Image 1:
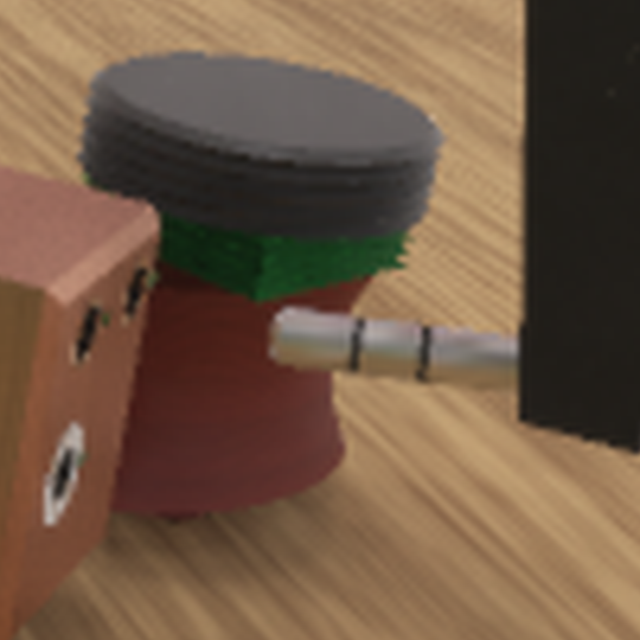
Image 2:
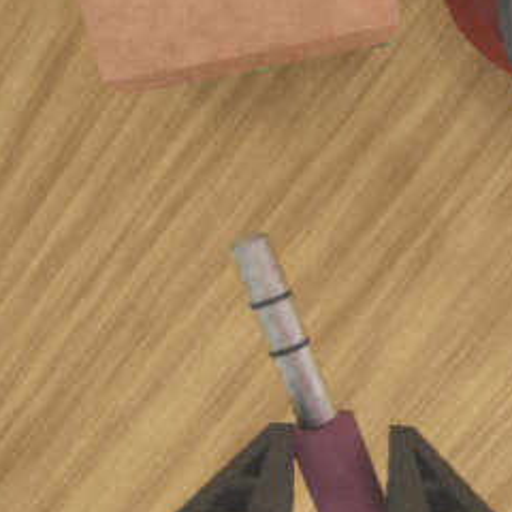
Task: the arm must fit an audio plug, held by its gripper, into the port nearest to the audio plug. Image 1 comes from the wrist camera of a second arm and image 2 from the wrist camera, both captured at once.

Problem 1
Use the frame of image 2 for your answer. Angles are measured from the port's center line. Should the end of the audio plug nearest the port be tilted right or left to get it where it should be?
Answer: right
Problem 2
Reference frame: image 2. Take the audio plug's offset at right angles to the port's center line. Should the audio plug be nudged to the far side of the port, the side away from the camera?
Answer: Yes
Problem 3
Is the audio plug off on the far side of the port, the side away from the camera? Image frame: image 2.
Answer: No
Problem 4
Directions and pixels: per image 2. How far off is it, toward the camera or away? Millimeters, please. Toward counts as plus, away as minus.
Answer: +5.6 mm
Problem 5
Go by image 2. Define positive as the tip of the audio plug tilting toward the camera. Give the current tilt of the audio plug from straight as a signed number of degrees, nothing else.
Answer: -6.7
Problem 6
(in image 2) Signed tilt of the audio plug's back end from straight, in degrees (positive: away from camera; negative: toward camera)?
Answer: -6.7°
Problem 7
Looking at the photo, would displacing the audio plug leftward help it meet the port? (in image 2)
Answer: No
